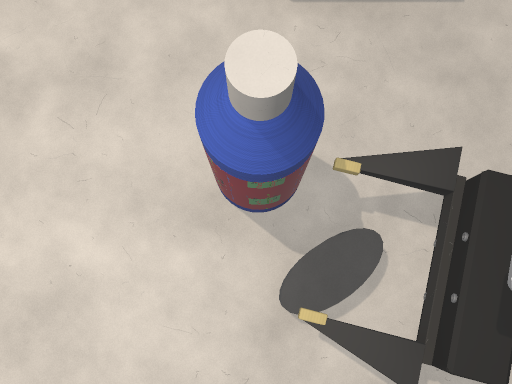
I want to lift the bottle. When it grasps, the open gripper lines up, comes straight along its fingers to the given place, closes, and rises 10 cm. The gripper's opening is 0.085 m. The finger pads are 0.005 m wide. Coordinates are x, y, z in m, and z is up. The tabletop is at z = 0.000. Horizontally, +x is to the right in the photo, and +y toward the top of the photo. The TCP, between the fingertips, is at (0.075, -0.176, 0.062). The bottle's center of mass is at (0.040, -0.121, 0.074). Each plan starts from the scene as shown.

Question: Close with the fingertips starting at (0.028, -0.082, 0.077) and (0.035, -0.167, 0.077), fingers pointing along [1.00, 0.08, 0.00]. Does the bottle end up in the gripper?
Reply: Yes.

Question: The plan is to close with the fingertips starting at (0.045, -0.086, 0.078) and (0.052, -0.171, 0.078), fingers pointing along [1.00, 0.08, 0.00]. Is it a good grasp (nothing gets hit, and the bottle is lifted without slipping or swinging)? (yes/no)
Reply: yes

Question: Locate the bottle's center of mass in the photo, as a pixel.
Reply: (259, 141)

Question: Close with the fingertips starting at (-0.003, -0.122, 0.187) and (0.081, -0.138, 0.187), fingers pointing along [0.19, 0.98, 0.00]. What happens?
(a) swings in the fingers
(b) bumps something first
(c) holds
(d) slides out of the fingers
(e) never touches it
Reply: e

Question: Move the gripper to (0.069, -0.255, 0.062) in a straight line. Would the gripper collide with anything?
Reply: No

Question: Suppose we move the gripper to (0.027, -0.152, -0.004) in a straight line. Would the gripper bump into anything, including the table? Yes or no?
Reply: Yes

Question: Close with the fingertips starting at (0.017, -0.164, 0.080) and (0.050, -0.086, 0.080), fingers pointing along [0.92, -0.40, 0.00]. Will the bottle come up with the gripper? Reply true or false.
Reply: true

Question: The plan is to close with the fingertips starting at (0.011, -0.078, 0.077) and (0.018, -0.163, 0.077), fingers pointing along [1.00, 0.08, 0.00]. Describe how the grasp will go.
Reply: A finger catches its edge, and pushes it aside.

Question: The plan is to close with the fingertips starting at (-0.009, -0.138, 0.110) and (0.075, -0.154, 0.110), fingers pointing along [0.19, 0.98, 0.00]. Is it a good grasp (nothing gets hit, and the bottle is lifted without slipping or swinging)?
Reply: No

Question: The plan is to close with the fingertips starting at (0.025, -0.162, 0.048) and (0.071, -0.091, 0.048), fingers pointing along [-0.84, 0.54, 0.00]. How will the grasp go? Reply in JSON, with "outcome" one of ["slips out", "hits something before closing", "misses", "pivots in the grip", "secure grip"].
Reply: {"outcome": "hits something before closing"}

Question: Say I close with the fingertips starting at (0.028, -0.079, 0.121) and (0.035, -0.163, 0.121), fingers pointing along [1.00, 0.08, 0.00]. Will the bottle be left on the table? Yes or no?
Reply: No

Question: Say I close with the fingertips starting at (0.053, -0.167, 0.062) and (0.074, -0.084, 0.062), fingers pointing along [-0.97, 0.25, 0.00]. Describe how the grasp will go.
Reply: A finger catches its edge, and pushes it aside.

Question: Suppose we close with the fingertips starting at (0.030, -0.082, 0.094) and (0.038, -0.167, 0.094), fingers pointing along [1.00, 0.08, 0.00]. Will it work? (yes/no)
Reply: yes

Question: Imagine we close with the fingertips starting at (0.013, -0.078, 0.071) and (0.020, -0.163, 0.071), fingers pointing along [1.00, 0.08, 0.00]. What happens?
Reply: It slips out as the fingers close.
